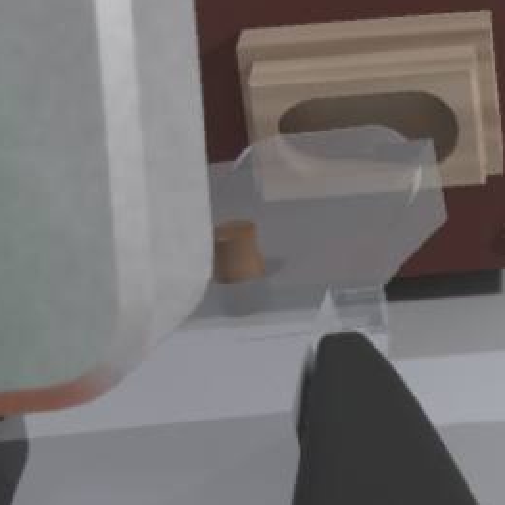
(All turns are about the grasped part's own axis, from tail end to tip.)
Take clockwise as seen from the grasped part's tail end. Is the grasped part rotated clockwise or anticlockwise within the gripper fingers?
anticlockwise
